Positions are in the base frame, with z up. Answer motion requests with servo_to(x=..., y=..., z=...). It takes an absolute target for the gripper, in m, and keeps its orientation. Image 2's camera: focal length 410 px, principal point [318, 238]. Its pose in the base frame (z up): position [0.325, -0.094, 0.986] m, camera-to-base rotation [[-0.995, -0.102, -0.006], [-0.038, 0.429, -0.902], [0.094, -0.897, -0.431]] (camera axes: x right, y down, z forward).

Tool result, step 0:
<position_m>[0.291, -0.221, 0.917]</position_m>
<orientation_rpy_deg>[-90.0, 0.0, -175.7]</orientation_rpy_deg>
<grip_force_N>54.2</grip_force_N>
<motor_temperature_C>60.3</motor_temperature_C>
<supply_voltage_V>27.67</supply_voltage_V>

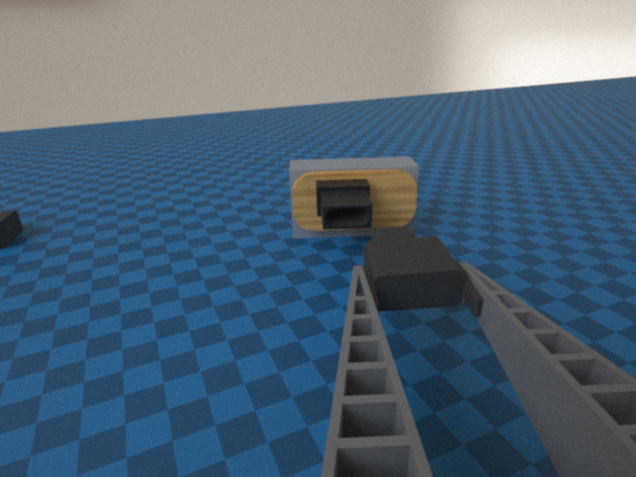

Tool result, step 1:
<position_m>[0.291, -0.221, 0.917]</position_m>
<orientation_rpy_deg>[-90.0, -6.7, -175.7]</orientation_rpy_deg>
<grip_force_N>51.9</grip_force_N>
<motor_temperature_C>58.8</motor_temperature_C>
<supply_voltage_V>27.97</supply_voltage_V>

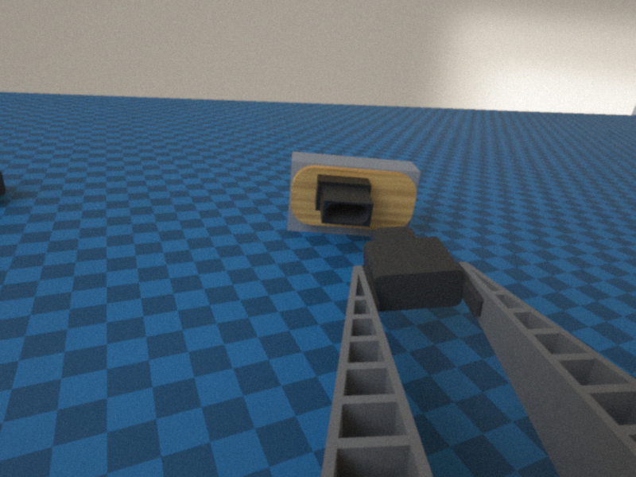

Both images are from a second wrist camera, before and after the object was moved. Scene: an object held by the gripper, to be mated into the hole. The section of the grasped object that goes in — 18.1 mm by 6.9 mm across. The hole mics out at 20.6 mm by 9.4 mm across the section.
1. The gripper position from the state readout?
[0.291, -0.221, 0.917]
